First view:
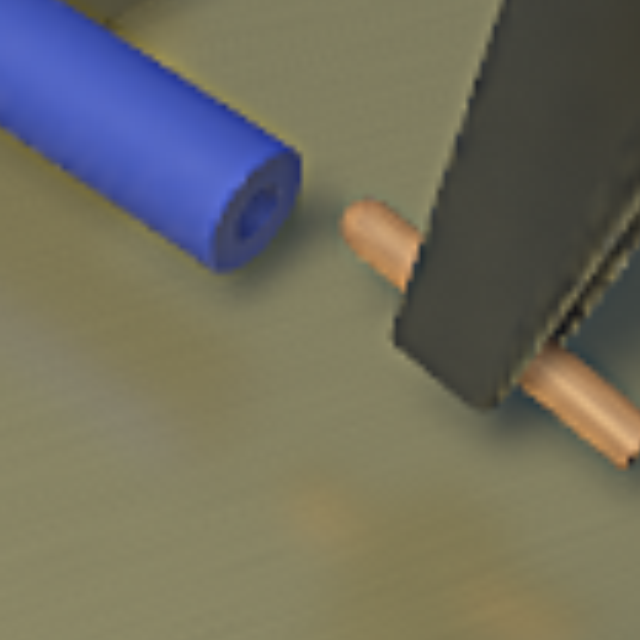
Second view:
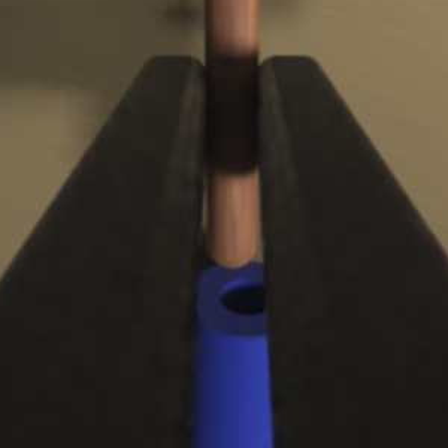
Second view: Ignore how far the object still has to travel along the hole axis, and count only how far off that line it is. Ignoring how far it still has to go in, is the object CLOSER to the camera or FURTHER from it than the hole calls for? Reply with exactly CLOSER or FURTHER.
CLOSER
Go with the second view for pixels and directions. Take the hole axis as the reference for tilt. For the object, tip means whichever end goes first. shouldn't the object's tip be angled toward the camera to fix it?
no
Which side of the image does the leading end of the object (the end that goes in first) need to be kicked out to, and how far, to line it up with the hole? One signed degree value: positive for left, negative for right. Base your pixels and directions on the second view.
3°
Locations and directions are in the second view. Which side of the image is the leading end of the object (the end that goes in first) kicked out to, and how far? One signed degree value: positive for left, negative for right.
-3°
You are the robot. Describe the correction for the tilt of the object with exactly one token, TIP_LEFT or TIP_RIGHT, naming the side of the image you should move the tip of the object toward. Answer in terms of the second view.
TIP_LEFT
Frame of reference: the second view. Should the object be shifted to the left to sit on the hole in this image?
No
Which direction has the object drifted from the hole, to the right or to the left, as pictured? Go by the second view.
It has drifted to the left.
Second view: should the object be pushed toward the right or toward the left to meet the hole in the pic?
toward the right
